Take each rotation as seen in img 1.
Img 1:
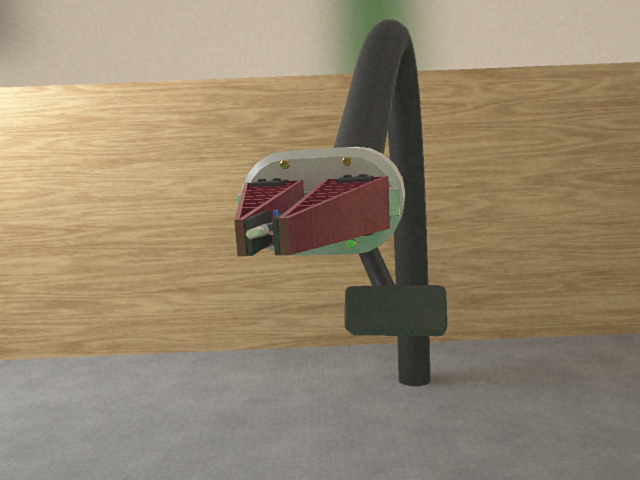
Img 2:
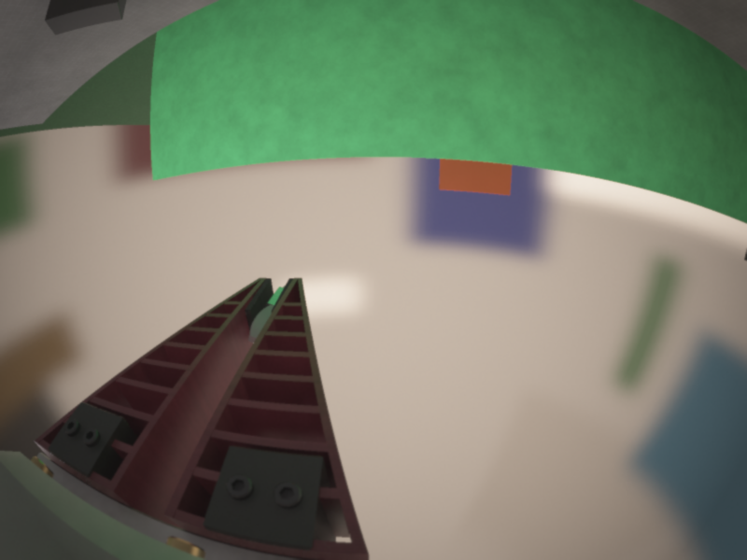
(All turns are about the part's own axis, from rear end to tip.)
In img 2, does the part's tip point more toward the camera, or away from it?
Away

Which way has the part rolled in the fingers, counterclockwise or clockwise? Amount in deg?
19° counterclockwise
